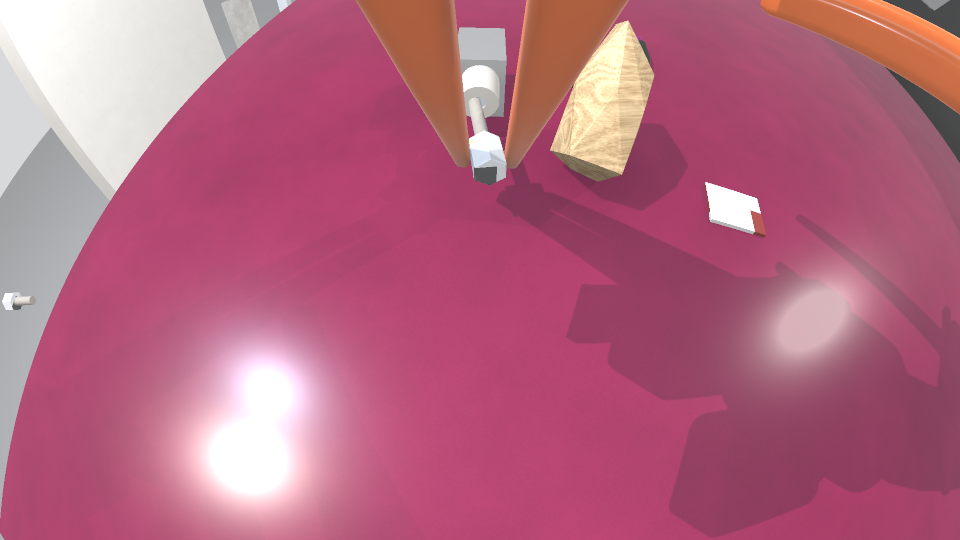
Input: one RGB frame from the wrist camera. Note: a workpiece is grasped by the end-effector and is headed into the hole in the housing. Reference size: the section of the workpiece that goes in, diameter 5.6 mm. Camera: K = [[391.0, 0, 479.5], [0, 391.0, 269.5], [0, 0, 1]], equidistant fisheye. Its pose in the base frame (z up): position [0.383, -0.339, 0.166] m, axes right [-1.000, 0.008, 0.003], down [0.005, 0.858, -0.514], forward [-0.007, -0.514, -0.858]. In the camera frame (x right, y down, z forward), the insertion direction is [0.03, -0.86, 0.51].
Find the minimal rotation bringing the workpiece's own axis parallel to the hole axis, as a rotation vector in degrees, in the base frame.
[-3, 0, -9]
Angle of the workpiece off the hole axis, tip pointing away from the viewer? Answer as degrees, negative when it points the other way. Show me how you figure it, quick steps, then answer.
If it were straight, the workpiece would be seen about 35° from end-on
It's seen about 32° from end-on
Its rear end leans 35 - 32 = 3° toward the viewer, so its tip points away from the viewer
So: +3
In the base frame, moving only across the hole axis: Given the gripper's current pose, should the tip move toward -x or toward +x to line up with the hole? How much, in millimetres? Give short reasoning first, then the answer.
Move to the right ≈ 1.9 mm, along [-1.00, 0.03, -0.05]
Move away from the viewer ≈ 1.6 mm, along [0.05, 0.00, -1.00]
x: 1.9 × -1.0 + 1.6 × 0.05 = -1.8 mm
So: -x, 1.8 mm
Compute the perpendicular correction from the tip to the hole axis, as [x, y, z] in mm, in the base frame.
[-1.8, 0.1, -1.7]
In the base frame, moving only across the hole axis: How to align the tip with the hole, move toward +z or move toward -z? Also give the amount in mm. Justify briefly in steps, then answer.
Move to the right ≈ 1.9 mm, along [-1.00, 0.03, -0.05]
Move away from the viewer ≈ 1.6 mm, along [0.05, 0.00, -1.00]
z: 1.9 × -0.05 + 1.6 × -1.0 = -1.7 mm
So: -z, 1.7 mm
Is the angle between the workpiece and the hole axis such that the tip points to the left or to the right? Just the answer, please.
left
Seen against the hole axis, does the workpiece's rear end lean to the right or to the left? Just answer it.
right
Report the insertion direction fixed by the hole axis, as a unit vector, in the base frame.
[-0.03, -1.00, 0.00]
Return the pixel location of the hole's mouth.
[478, 103]
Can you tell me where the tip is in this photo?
[474, 103]
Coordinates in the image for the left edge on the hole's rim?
[471, 102]
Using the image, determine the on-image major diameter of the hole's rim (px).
15 px
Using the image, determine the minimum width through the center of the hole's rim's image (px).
12 px
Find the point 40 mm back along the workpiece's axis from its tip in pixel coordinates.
[487, 160]
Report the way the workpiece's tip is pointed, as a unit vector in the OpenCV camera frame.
[-0.13, -0.82, 0.55]
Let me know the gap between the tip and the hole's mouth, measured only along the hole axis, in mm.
2.4 mm
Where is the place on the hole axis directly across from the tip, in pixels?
[478, 106]
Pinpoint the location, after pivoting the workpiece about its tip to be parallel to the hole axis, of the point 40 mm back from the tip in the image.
[470, 165]
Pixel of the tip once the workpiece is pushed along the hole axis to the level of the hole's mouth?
[474, 99]
